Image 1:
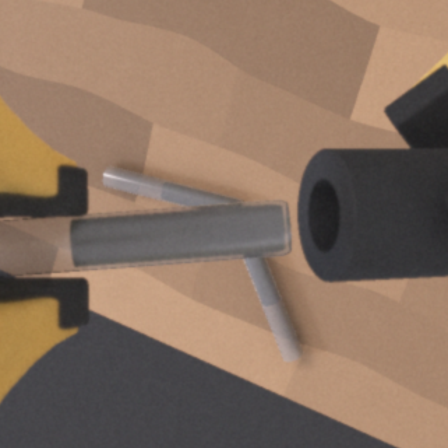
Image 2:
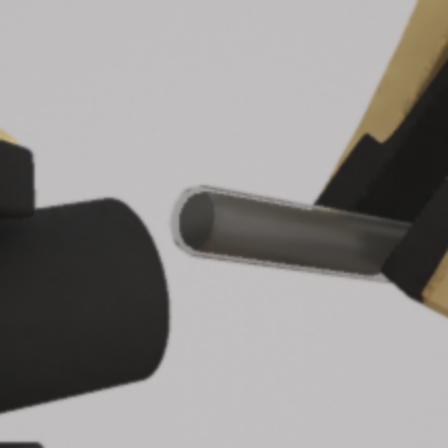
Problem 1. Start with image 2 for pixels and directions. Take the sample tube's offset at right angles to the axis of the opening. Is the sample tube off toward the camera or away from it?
toward
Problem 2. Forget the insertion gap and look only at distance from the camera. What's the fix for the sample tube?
Move it away from the camera.
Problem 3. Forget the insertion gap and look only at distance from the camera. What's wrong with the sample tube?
Too close to the camera.
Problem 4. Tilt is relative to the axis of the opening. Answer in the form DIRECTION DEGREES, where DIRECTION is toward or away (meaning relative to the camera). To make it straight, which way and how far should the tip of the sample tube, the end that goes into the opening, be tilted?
away 13
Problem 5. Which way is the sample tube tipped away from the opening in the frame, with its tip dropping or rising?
rising
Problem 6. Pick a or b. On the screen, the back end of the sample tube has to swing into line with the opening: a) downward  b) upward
b
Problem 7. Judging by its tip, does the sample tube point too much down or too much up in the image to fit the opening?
up
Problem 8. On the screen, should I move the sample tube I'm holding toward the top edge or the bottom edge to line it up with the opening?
bottom
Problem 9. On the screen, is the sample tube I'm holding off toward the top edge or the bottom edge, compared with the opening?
top
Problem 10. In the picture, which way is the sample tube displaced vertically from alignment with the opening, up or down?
Up
